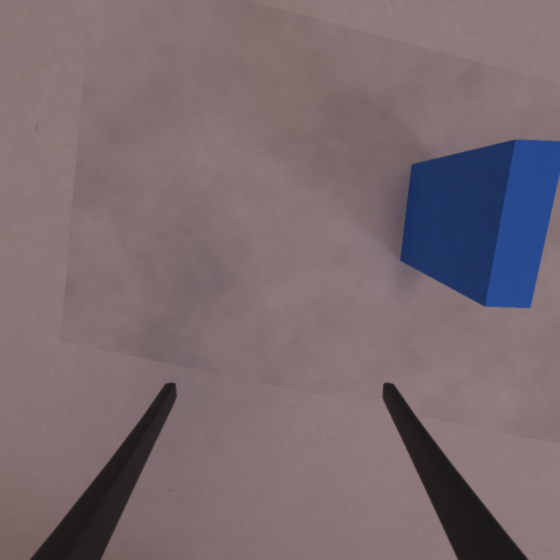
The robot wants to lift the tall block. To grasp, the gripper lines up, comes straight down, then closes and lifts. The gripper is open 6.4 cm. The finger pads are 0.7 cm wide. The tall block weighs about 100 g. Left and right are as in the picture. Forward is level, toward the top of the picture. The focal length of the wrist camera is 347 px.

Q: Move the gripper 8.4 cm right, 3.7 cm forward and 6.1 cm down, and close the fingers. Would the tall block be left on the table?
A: No
